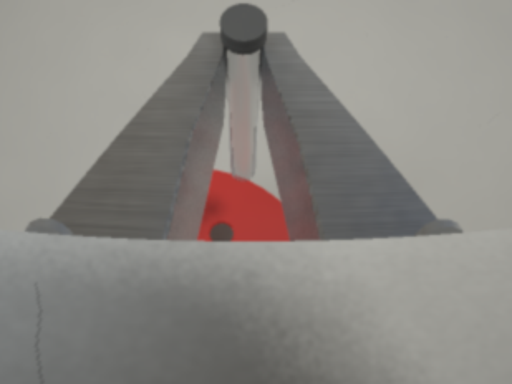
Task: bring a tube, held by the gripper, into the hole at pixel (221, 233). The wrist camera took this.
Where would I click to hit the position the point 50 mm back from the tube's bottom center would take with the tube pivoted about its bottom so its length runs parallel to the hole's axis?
[241, 97]
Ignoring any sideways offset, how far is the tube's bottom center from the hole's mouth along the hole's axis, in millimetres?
44 mm
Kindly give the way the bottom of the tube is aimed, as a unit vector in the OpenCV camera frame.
[0.00, 0.54, 0.84]
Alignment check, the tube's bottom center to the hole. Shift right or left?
left
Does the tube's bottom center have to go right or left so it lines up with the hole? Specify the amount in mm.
left, 11 mm
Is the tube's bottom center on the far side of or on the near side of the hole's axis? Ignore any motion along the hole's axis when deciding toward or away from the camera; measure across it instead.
far side
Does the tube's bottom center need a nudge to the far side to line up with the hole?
no
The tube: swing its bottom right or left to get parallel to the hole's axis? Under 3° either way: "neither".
neither
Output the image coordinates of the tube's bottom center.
[243, 170]
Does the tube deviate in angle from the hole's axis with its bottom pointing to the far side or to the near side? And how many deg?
far side, 4°
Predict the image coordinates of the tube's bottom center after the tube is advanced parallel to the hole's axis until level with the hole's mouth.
[244, 213]
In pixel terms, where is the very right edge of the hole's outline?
[233, 232]
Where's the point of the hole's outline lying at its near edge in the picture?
[222, 244]
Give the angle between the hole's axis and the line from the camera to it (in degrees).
19°
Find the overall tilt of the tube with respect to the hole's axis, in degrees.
4°
